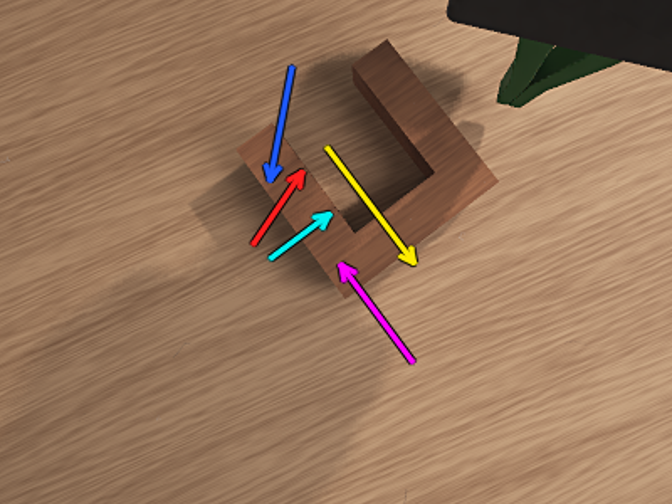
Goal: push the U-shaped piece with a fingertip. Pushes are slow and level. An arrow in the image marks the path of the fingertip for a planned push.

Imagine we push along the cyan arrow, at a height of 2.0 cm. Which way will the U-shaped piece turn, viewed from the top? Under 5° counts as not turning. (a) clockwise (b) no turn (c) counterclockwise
b

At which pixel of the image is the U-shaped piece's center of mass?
(375, 180)

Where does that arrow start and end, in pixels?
From (271, 258) to (329, 214)
